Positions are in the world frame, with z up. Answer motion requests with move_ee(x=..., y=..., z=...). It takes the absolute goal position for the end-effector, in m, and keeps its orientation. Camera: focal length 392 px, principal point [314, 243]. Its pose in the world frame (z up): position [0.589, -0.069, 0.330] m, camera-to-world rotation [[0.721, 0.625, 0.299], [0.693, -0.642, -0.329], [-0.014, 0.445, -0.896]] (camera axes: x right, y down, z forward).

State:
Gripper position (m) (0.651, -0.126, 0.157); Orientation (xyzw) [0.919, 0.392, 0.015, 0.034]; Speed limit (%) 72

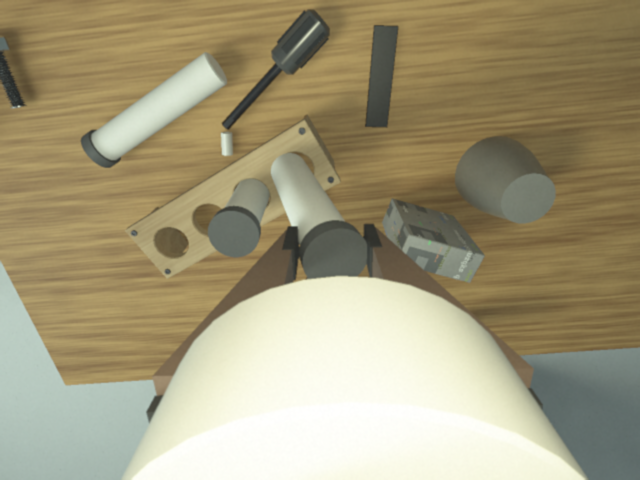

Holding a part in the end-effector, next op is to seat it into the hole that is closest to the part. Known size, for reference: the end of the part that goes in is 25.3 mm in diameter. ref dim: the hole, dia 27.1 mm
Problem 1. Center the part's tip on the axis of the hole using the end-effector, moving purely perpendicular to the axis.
move_ee(x=0.656, y=-0.125, z=0.157)
